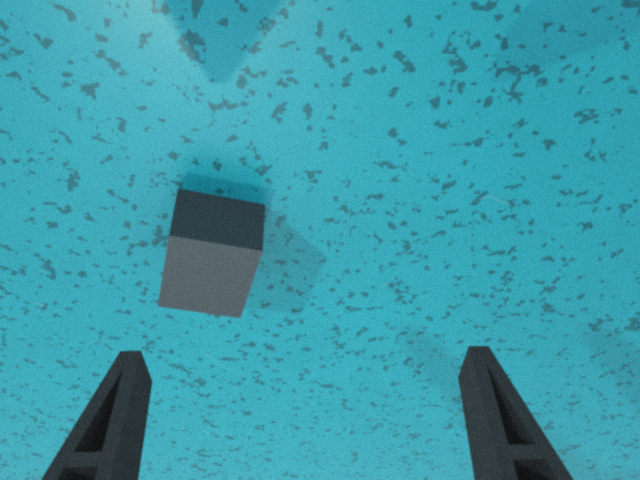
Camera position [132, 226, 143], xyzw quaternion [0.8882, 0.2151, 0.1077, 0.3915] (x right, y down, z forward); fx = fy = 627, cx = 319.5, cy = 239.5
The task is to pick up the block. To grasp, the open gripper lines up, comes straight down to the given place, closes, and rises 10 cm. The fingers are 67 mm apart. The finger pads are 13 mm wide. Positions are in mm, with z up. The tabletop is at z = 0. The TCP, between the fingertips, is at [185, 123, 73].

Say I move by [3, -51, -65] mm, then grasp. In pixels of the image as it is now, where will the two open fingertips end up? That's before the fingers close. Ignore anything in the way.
[142, 268] and [342, 266]

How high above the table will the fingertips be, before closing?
8 mm

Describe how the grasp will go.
It's held firmly, and lifts cleanly.

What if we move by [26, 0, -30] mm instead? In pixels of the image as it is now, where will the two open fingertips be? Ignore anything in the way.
[265, 287] and [523, 284]

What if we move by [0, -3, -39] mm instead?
[168, 237] and [430, 235]

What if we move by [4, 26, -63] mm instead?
[232, 103] and [495, 102]

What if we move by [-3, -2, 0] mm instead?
[129, 366] and [446, 362]
